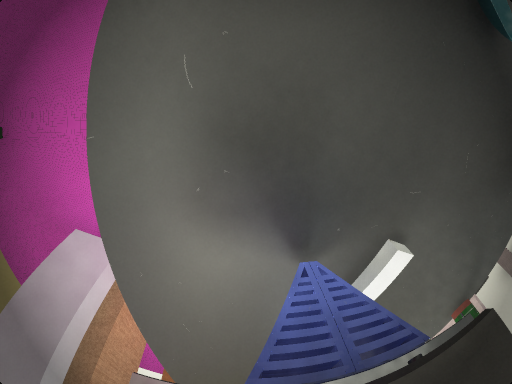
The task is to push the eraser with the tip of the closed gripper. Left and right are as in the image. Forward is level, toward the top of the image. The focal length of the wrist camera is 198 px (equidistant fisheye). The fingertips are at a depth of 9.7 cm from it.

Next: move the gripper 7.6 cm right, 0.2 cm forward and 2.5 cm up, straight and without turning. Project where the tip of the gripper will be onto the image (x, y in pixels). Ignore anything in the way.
(434, 273)

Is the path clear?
Yes.

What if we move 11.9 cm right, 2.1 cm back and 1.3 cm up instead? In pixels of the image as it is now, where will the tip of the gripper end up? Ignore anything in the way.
(442, 272)

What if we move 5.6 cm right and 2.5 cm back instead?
(376, 283)
